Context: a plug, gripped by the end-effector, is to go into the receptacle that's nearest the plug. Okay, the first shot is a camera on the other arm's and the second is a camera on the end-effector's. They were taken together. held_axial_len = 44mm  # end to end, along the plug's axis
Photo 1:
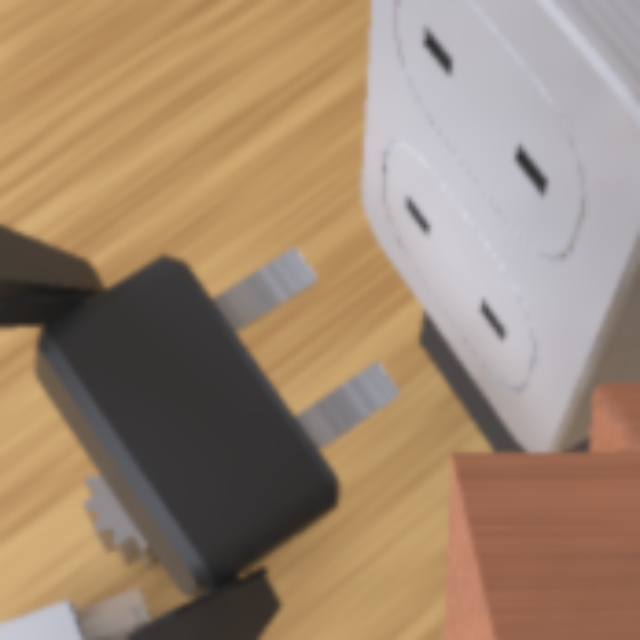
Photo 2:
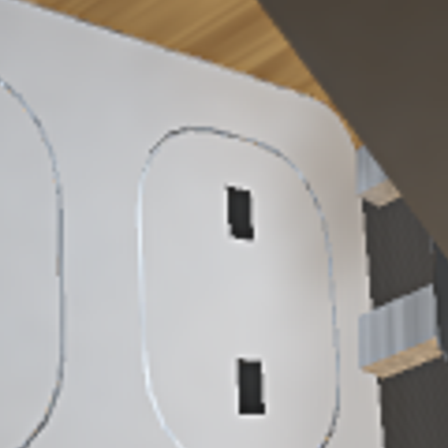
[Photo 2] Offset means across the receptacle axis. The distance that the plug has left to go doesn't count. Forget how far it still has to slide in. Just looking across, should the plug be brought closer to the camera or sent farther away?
farther away
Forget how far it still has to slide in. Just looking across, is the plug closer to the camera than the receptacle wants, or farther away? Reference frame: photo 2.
closer
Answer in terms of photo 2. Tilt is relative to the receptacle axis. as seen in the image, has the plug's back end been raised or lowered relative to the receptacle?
it's been raised.
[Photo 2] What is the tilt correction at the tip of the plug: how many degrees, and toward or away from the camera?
2.1° toward the camera
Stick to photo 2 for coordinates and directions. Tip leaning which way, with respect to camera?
Away from the camera.
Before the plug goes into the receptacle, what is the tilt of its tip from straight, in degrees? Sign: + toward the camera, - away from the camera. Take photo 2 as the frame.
-2.1°
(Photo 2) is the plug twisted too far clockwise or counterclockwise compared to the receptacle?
clockwise
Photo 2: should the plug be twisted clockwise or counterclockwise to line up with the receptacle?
counterclockwise
